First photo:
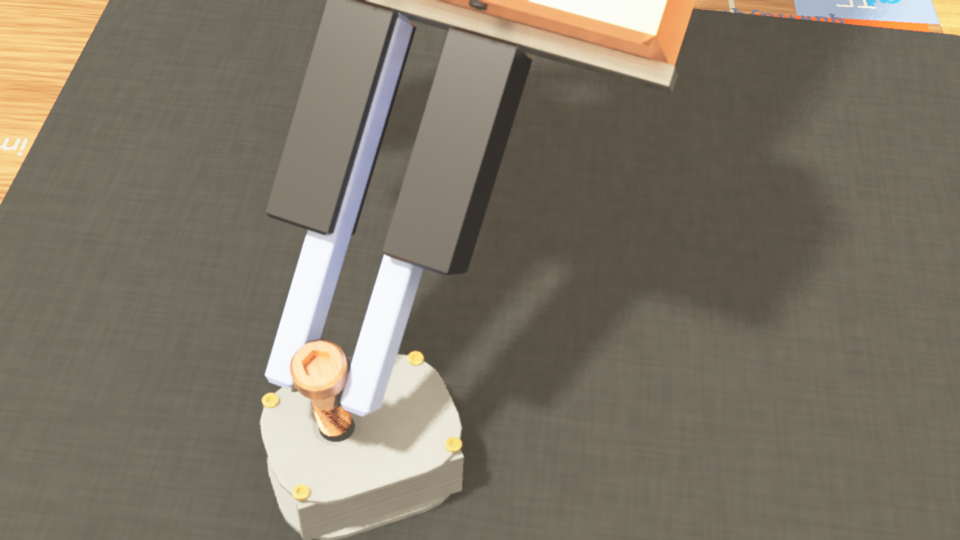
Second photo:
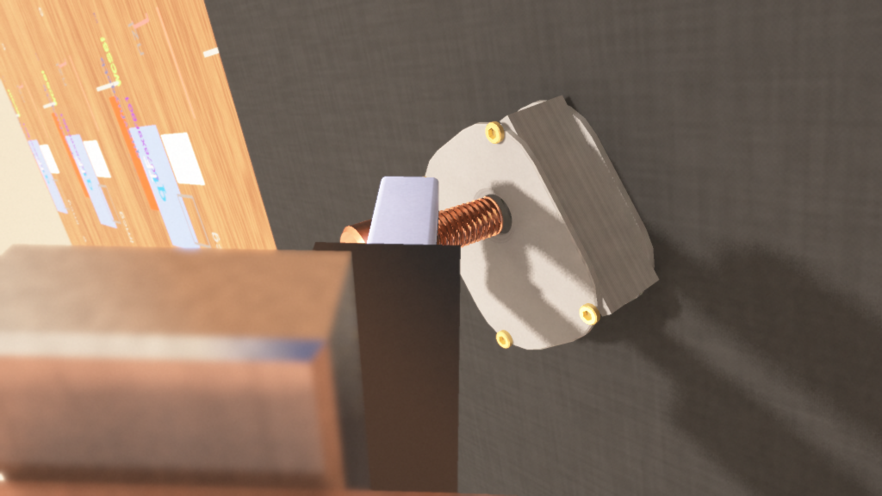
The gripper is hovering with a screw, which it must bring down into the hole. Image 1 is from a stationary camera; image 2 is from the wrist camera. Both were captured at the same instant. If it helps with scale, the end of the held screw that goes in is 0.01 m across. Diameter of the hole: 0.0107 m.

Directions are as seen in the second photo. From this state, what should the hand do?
Swing the screw's tail end 6° down in the image and 7° closer to the camera, pivoting on its tip. Shift the screw 0.8 mm farther from the camera. Then push it straight in.
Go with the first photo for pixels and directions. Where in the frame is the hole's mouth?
[336, 425]
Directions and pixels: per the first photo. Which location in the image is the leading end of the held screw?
[335, 421]
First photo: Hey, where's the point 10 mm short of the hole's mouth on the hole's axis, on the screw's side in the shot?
[335, 406]
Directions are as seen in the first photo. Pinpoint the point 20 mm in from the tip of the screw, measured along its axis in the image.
[326, 391]
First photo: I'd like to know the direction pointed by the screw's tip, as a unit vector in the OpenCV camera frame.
[0.02, 0.53, 0.85]
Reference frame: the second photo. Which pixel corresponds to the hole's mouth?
[493, 216]
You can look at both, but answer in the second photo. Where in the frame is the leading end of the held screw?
[491, 215]
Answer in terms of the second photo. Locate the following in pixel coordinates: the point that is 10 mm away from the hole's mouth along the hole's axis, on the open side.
[463, 230]
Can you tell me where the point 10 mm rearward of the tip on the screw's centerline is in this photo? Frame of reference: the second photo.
[458, 226]
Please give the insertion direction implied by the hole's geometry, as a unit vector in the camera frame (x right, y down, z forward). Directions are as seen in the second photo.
[0.73, -0.37, 0.57]
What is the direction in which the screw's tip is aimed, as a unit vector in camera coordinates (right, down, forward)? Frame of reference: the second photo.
[0.84, -0.30, 0.46]
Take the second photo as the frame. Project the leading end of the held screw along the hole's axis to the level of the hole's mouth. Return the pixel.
[494, 214]
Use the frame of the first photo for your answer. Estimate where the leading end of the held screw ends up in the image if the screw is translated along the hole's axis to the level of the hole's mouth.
[335, 423]
